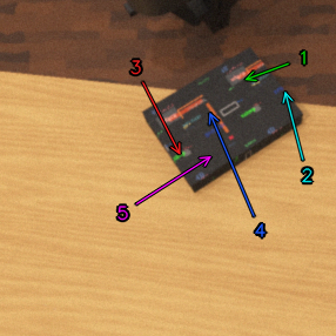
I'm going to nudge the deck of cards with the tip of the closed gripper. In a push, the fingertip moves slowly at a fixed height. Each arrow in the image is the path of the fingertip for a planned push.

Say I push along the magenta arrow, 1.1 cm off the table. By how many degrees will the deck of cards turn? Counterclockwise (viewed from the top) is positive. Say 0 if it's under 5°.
11

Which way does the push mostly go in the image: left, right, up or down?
right
